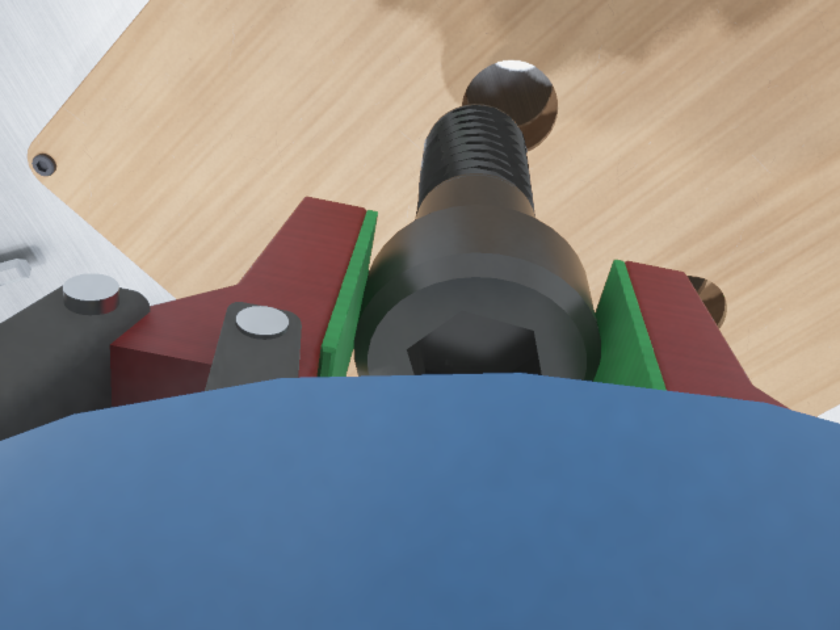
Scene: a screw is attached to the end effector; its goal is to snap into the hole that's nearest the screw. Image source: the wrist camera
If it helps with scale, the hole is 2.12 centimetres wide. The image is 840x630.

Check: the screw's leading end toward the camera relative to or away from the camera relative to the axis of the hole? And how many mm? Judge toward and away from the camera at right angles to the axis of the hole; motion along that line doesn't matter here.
0.2 mm away

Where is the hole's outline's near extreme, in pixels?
[511, 60]

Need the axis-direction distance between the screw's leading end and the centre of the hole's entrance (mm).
27.3

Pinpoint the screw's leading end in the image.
[474, 151]

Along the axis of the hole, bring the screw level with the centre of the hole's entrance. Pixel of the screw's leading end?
[478, 110]

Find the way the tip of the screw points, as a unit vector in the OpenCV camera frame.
[0.05, -0.59, 0.81]

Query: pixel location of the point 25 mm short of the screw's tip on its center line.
[475, 214]

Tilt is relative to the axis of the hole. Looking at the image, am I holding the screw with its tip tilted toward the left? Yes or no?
Yes

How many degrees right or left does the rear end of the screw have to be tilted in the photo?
2° left.

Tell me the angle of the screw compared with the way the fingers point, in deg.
5

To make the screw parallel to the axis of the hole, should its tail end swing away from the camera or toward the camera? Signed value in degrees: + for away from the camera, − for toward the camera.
-5

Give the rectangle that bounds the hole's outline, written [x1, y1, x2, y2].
[461, 60, 558, 155]

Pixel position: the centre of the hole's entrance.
[509, 109]

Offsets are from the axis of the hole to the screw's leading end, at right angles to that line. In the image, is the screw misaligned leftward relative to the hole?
Yes

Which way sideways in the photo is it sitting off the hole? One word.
left

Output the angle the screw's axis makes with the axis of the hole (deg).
5
